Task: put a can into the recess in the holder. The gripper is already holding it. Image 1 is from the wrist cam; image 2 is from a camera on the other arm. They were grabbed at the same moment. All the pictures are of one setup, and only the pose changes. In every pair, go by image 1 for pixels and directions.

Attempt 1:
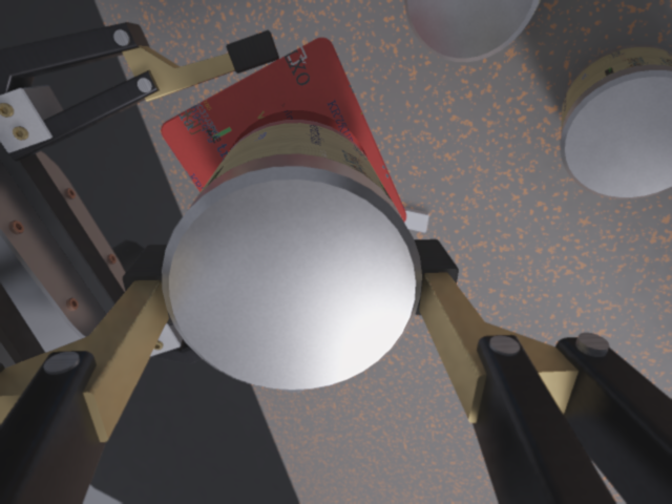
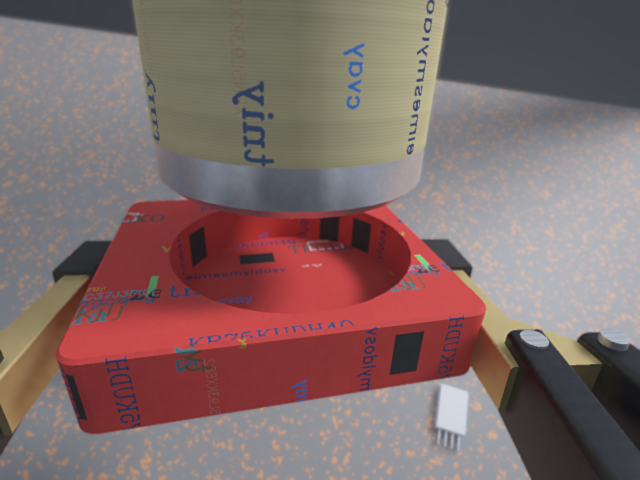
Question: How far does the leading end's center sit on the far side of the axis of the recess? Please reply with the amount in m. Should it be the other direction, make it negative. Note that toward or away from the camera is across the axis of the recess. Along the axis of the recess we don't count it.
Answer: 0.000
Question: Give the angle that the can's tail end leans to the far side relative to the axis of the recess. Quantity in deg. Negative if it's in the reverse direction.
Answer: 0.0
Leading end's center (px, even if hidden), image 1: (298,202)
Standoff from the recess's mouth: 0.018 m

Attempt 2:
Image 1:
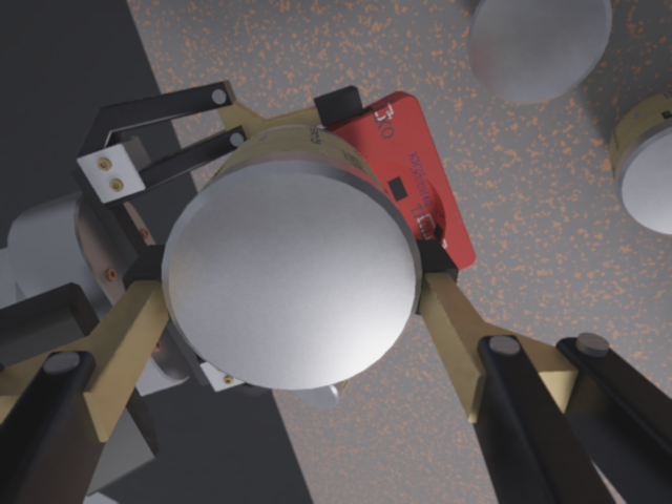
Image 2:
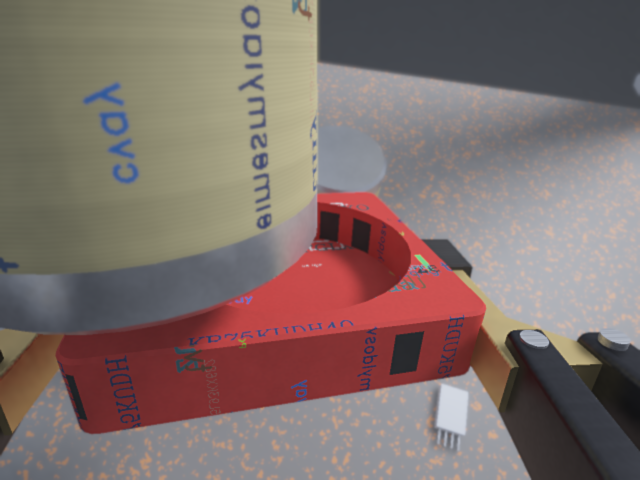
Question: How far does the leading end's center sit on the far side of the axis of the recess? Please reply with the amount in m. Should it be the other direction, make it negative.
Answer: -0.022
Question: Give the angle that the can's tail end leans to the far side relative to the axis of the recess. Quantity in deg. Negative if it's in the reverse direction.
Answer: -2.3
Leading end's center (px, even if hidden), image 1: (298,207)
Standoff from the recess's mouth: 0.013 m

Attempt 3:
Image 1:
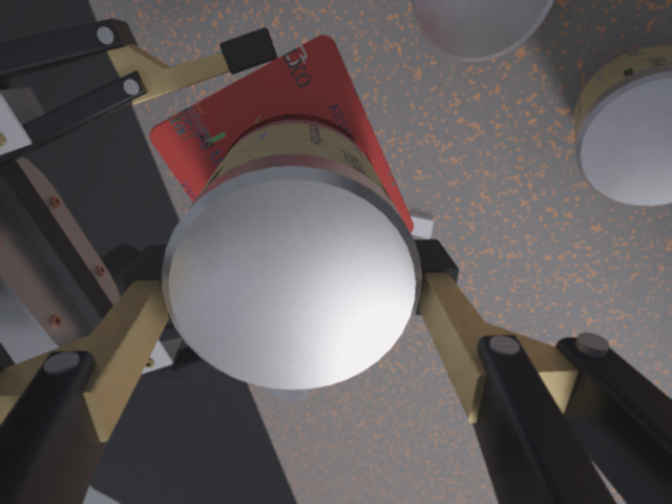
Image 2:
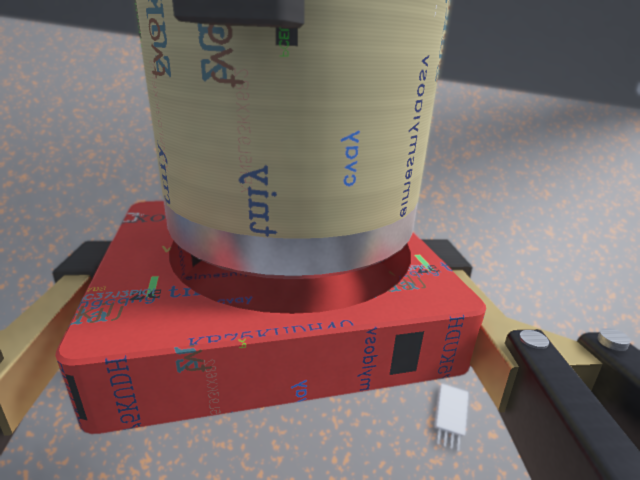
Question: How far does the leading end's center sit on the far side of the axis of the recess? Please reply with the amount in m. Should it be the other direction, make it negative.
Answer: 0.000
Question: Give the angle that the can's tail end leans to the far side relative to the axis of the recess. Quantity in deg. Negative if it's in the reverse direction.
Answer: 0.0
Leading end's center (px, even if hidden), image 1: (298,202)
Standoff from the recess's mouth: 0.006 m

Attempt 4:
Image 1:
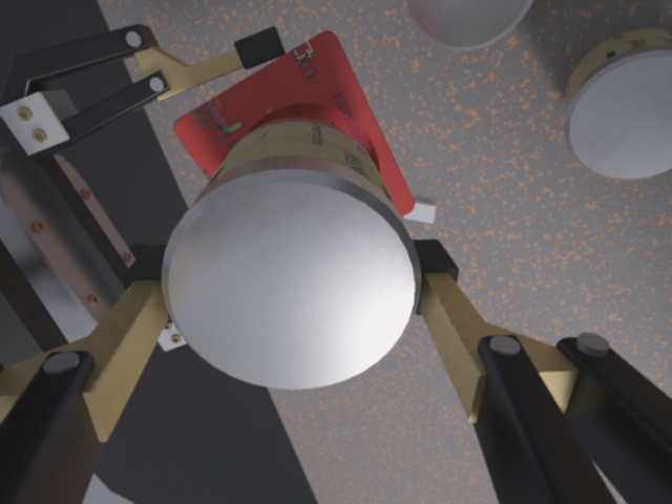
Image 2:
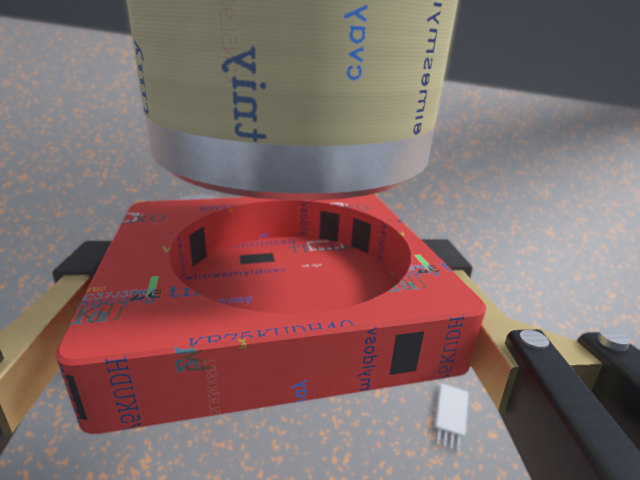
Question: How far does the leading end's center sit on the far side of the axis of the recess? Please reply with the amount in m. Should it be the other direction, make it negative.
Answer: 0.001
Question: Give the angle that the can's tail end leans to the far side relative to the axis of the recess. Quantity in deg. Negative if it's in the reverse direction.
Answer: 1.0
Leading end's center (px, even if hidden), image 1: (300,200)
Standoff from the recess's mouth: 0.023 m
